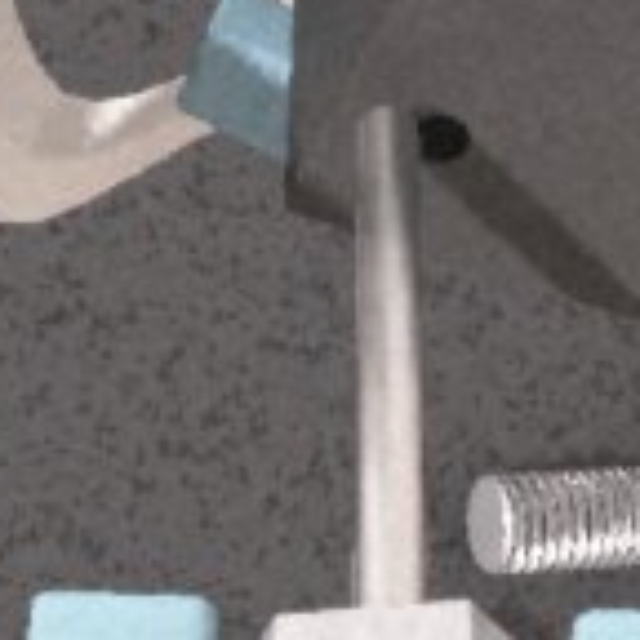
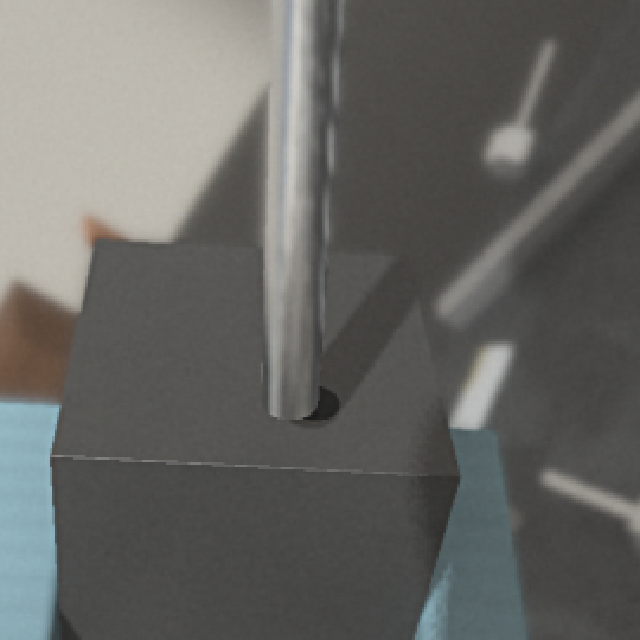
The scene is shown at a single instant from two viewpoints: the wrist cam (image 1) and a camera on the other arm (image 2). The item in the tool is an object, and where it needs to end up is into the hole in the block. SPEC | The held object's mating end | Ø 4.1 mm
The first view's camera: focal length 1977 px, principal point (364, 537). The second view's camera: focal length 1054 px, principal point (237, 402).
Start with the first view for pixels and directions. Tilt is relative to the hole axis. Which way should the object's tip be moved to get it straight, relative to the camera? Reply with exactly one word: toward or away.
toward

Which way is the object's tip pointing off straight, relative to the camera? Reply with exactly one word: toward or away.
away

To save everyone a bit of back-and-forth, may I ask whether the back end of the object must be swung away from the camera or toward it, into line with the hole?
Away

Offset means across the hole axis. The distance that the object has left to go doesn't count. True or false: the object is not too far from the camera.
True

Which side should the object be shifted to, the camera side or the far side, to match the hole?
The far side, 4.2 mm.

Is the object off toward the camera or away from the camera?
toward the camera

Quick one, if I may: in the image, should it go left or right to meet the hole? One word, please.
right

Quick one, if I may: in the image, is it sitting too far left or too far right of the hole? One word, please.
left

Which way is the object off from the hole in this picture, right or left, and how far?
Left, 3.4 mm
